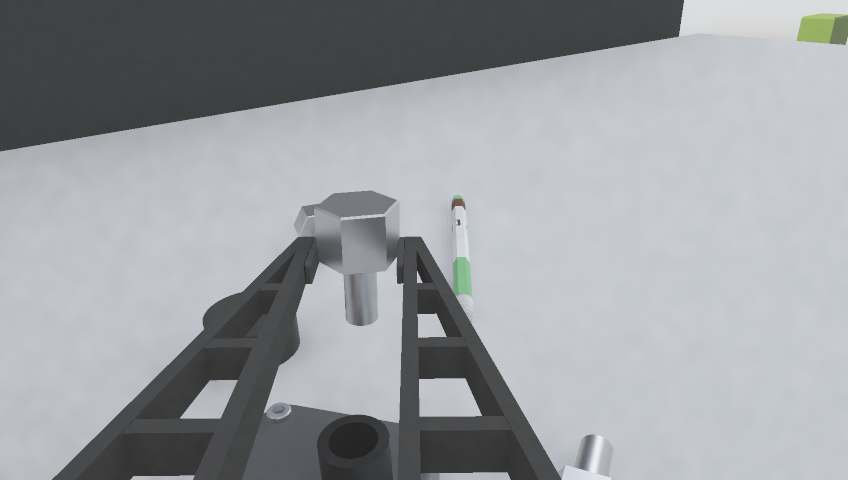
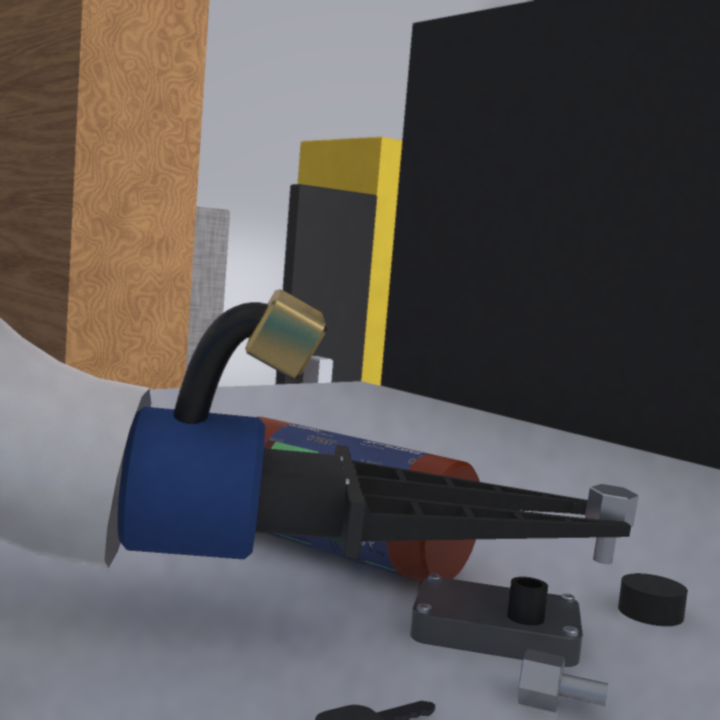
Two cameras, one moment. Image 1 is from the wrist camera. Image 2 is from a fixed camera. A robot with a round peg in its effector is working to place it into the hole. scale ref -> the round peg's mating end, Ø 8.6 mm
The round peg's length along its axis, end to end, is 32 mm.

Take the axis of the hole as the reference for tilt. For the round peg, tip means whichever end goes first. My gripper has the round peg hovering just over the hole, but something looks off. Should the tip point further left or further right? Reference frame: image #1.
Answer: Further right.
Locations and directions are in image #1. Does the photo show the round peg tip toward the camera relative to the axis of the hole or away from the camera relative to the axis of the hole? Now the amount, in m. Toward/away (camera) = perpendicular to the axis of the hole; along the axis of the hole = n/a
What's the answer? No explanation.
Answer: away, 0.0314 m
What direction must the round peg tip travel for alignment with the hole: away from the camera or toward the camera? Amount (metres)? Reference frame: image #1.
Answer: toward, 0.0314 m
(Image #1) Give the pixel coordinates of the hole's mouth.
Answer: (353, 439)
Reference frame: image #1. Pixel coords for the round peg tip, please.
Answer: (361, 317)
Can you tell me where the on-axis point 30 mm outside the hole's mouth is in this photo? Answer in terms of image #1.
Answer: (341, 328)
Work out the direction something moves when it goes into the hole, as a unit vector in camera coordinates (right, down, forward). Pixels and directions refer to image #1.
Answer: [0.03, 0.90, 0.43]
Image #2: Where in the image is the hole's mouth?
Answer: (529, 583)
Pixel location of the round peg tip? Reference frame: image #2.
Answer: (602, 560)
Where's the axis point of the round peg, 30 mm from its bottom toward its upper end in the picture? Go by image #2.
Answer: (613, 495)
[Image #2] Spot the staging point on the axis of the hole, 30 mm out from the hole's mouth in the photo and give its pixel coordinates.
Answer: (536, 517)
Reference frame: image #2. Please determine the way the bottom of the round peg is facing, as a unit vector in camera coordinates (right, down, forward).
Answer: [-0.12, 0.98, 0.15]
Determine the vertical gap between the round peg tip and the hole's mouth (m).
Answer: 0.0121 m
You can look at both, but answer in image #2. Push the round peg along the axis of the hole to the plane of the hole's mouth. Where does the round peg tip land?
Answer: (599, 586)
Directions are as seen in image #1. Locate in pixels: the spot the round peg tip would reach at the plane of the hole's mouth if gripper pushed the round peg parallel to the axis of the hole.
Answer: (365, 354)
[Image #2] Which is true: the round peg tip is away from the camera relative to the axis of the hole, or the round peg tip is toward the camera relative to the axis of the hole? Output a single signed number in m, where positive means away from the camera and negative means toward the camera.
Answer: 0.0106
